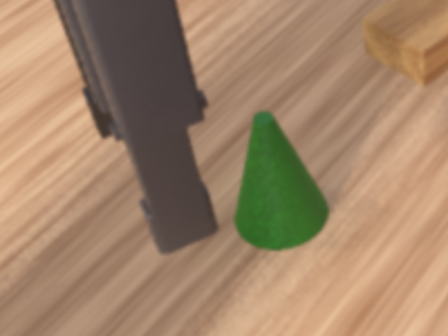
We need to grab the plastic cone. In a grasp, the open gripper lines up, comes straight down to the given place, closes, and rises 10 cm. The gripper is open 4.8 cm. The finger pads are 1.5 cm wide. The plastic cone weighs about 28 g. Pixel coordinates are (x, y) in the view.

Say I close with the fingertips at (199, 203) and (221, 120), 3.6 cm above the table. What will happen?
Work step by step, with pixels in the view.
Way in: clear.
Between the pads: nothing. They close 0.7 cm to the side of it.
Answer: The fingers miss it, and close on air.
